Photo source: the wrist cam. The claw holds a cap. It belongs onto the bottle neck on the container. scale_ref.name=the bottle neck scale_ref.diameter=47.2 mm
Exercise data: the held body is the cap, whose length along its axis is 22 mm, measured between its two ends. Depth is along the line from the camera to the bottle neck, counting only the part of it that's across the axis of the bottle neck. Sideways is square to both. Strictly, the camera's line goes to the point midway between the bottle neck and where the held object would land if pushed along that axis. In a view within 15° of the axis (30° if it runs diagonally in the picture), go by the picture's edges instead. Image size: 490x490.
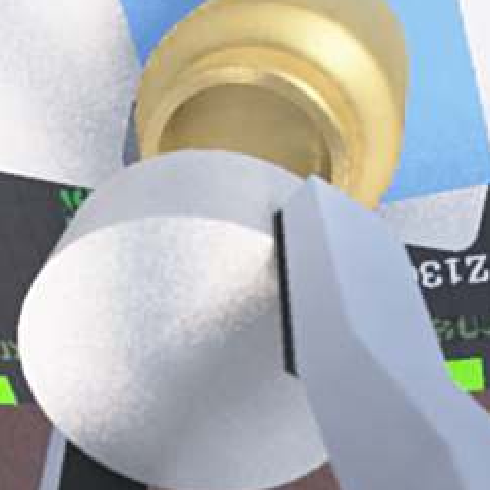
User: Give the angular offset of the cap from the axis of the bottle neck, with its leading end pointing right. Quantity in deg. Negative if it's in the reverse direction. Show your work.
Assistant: Leading end at (211, 291)
20 mm back along its center line: (193, 364)
If it were straight, that would be at (177, 361)
The difference has a component of 16.0 px right
At about 6.75 px/mm, that's 16.0 / 6.75 = 2.4 mm
Its back end leans asin(2.4 / 20) = 7° that way, so its leading end points left
Final answer: -7

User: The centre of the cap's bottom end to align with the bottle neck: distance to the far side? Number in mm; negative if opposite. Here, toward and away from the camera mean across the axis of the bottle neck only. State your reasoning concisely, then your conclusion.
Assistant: Leading end at (211, 291), bottle neck at (242, 169)
Gap along the axis ≈ 42.1 mm
Pushed straight on, it lands at (262, 187)
Its miss has a component of 7.5 px to the far side
Scale that way ≈ 4.15 px/mm
Offset = 7.5 / 4.15 = 1.8 mm
Final answer: -1.8
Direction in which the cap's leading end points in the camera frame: [0.12, -0.34, 0.93]
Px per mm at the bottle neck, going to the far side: 4.2
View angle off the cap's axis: 34°
